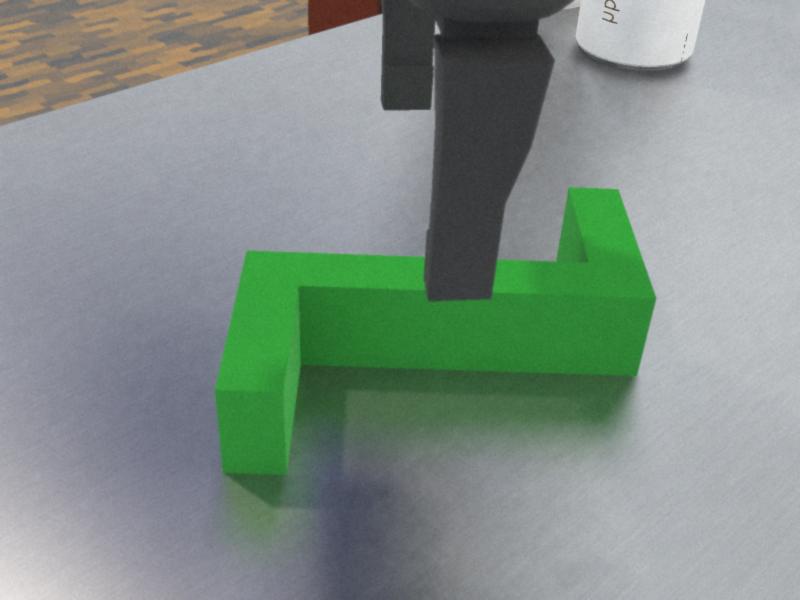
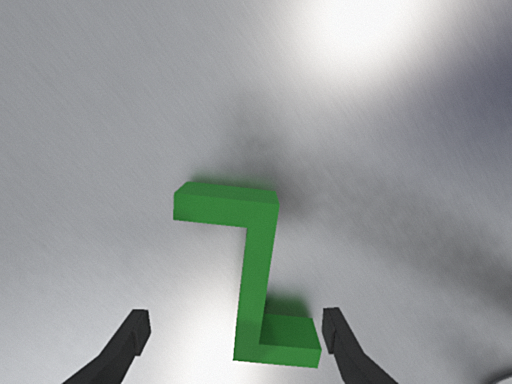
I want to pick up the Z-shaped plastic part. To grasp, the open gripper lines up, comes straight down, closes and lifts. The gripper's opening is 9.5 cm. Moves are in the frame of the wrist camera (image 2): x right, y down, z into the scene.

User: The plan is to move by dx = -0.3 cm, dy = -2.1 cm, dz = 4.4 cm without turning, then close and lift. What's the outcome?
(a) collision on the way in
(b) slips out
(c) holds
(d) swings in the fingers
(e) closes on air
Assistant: c

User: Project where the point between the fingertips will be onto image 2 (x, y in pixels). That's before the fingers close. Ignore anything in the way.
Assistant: (236, 259)

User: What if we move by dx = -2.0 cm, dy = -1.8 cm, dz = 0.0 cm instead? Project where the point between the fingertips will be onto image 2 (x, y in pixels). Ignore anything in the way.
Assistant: (199, 287)

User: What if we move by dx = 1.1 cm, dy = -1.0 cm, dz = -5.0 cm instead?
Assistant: (257, 363)
